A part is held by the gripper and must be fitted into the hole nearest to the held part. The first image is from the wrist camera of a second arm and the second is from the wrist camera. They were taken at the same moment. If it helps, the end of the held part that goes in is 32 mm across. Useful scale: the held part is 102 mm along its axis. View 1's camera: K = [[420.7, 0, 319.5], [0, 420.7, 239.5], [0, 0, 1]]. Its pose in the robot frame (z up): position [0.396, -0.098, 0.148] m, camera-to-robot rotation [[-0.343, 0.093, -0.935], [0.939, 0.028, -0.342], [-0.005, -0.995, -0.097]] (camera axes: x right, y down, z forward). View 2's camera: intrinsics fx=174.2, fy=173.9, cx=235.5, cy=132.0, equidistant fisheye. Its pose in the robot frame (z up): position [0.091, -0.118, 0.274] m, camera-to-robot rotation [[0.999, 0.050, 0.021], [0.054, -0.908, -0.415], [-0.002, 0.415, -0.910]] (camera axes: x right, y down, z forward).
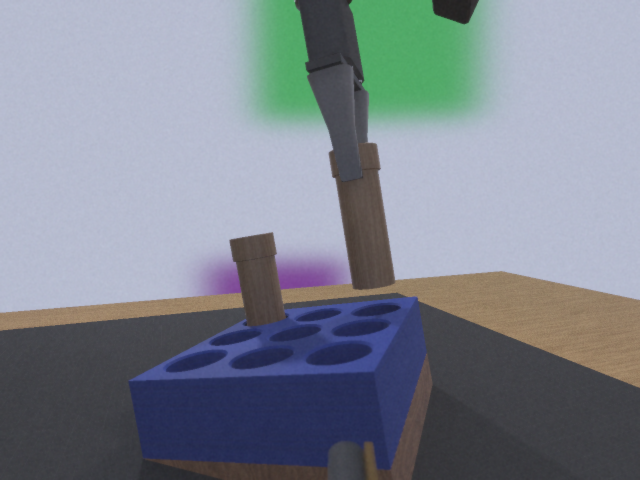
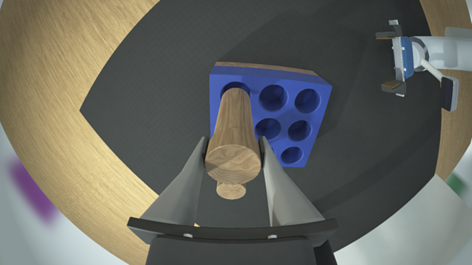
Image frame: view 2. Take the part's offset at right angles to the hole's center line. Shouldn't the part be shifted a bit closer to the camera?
No
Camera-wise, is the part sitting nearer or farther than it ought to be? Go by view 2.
nearer
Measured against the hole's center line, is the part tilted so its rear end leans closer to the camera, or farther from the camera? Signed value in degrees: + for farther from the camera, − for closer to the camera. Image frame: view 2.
-0.6
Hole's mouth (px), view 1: (376, 309)
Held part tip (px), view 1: (374, 285)
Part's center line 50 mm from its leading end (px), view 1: (363, 218)
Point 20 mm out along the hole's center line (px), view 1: (371, 282)
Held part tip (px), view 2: (235, 101)
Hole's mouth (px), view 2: (236, 96)
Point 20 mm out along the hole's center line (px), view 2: (235, 102)
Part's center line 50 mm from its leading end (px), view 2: (234, 124)
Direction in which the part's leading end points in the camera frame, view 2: [0.02, -0.56, 0.83]
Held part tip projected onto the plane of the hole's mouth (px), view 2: (235, 95)
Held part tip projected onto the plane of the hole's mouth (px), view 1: (378, 309)
